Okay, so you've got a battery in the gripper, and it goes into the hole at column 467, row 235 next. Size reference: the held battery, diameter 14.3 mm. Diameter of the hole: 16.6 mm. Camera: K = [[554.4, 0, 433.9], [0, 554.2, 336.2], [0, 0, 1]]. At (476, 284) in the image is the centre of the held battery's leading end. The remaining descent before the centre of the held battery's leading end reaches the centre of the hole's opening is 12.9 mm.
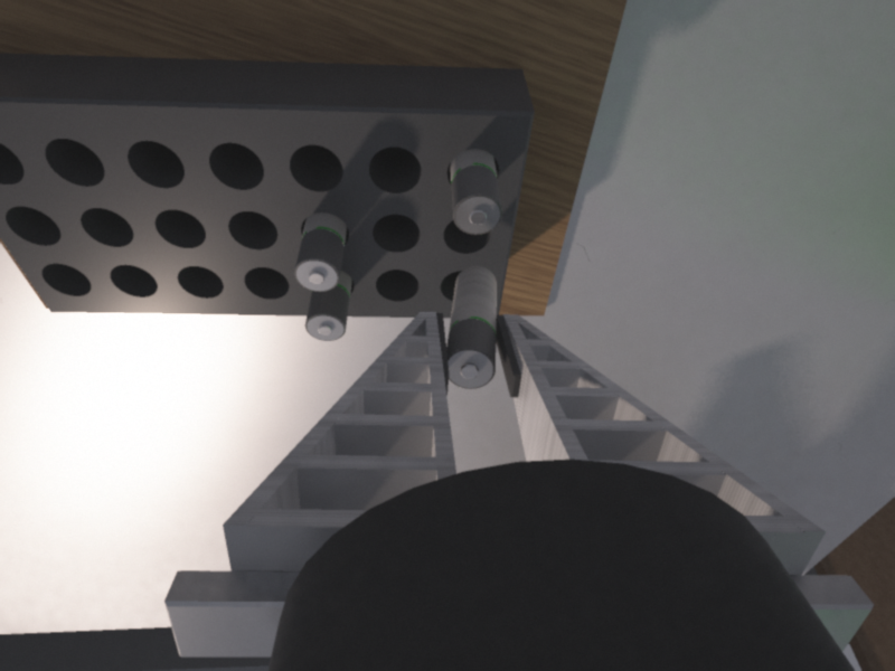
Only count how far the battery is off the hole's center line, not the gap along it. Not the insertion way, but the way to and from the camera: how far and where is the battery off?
11.6 mm too far from the camera

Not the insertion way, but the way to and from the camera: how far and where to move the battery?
11.6 mm closer to the camera

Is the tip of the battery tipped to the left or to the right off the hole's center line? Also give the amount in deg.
Right, 5°

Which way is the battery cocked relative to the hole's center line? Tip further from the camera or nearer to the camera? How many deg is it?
Further, 15°

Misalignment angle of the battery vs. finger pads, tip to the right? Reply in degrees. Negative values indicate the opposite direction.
7
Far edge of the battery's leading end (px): (477, 301)
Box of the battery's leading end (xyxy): [455, 265, 496, 301]
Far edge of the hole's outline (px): (468, 253)
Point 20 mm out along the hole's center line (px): (470, 273)
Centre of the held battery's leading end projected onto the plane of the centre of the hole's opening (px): (473, 260)
